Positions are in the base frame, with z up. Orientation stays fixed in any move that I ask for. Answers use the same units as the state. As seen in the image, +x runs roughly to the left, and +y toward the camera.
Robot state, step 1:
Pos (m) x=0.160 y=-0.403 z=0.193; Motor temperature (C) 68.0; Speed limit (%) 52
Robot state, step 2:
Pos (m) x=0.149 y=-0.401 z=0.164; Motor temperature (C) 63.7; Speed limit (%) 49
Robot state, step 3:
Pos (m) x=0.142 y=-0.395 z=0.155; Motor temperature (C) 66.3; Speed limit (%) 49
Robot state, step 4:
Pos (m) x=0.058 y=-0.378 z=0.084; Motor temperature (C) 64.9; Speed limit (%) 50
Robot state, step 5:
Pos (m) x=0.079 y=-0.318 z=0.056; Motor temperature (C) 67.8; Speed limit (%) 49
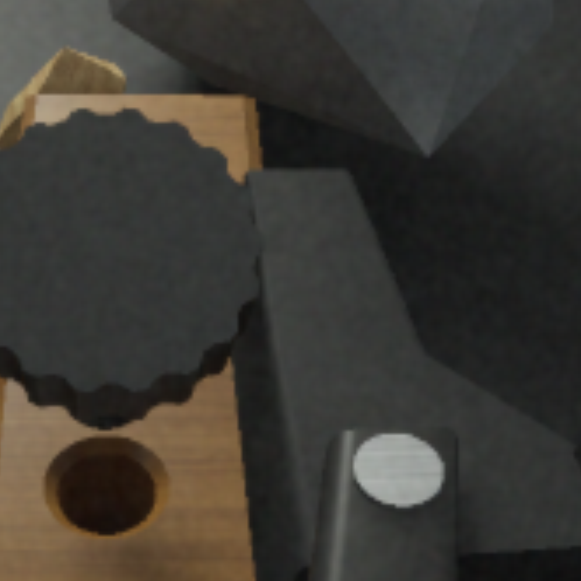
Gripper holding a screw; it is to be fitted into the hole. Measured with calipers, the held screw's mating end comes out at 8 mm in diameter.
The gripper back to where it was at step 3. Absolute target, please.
x=0.142 y=-0.395 z=0.155

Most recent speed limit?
49%

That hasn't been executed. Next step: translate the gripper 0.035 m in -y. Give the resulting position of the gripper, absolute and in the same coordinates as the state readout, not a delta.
x=0.079 y=-0.353 z=0.056

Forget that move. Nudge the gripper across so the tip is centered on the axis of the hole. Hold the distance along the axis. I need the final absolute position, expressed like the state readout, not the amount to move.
x=0.079 y=-0.314 z=0.056
